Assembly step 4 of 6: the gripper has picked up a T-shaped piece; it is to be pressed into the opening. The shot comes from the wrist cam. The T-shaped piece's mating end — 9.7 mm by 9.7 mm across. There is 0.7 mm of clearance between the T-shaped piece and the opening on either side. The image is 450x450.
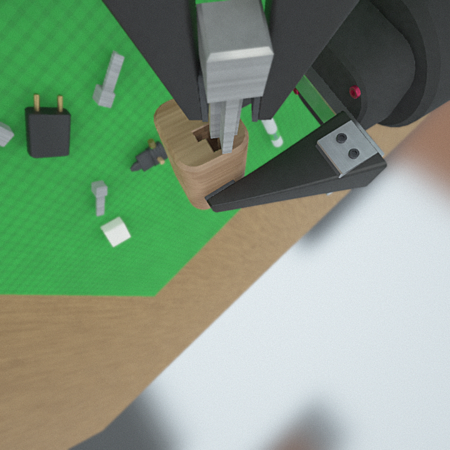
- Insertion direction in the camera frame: [0.01, 0.26, 0.96]
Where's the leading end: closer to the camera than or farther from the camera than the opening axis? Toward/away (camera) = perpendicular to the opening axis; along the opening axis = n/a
Closer
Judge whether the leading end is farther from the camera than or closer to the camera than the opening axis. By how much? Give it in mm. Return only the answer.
Closer, 3 mm
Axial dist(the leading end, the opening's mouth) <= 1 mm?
Yes
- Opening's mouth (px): [212, 136]
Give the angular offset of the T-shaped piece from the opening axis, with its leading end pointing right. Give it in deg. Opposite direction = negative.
-3
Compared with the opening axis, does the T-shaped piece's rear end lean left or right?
Right
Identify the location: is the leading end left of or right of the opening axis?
Right
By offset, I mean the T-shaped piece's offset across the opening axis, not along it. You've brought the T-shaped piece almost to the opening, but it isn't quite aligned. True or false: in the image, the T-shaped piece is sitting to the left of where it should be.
False
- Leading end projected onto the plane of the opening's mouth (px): [224, 142]
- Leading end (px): [224, 140]
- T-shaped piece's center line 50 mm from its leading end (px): [234, 26]
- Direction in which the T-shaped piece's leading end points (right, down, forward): [-0.04, 0.18, 0.98]
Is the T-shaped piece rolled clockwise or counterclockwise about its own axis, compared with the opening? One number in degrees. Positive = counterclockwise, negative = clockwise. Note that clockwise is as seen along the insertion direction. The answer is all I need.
-19
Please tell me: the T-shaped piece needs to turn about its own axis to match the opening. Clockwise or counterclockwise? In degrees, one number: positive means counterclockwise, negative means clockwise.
+19
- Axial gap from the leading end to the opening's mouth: 1 mm
